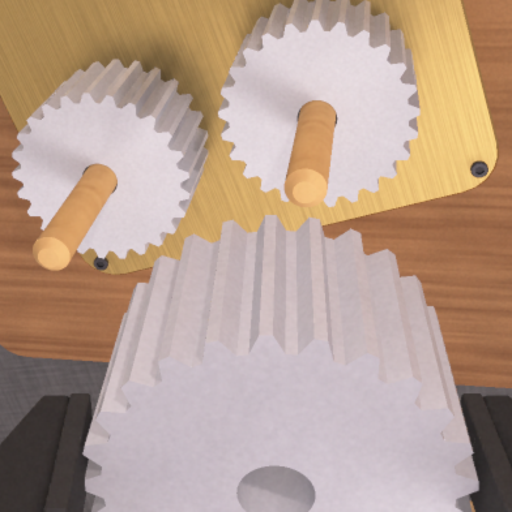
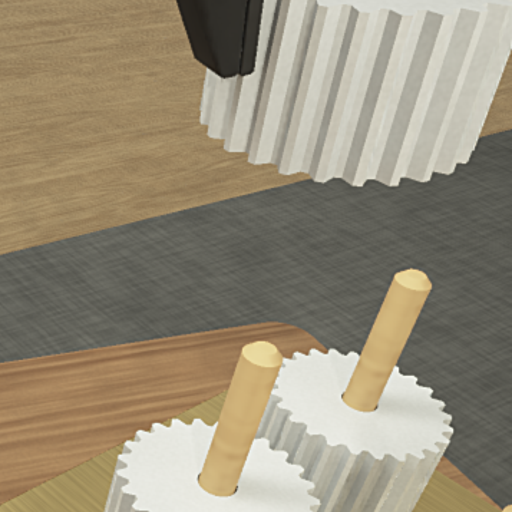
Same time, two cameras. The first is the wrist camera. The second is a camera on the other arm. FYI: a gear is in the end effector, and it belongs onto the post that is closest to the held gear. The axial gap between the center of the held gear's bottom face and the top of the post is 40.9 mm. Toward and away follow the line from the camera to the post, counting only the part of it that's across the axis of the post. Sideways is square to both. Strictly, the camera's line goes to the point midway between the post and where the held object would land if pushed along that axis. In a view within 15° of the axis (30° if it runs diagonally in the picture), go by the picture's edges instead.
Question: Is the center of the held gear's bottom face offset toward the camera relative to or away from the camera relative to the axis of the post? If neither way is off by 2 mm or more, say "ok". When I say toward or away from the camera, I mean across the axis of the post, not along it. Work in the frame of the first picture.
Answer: Away
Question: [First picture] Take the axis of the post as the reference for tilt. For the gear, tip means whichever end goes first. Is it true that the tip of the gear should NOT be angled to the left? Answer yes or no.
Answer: yes
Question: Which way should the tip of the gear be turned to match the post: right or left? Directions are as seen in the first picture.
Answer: Right
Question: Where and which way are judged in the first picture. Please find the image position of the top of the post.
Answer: [304, 192]
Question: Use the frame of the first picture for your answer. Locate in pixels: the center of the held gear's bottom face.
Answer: [278, 354]
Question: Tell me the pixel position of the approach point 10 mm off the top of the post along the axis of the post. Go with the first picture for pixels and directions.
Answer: [300, 220]
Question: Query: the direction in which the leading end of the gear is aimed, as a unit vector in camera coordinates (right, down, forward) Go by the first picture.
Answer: [0.08, -0.47, 0.88]
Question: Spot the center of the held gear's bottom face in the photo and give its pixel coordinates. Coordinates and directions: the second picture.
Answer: [332, 124]
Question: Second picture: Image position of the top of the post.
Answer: [265, 347]
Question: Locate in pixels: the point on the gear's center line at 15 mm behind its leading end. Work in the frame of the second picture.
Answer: [358, 27]
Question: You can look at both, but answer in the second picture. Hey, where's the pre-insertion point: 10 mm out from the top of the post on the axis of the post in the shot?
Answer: [281, 301]
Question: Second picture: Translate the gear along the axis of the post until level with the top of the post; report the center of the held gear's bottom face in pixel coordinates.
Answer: [258, 339]
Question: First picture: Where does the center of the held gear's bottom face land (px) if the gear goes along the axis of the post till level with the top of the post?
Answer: [302, 206]
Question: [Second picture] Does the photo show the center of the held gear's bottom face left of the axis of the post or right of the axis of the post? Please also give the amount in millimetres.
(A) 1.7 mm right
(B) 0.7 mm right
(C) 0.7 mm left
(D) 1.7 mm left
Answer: D
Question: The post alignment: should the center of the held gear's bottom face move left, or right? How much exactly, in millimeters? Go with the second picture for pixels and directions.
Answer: Right, 1.7 mm
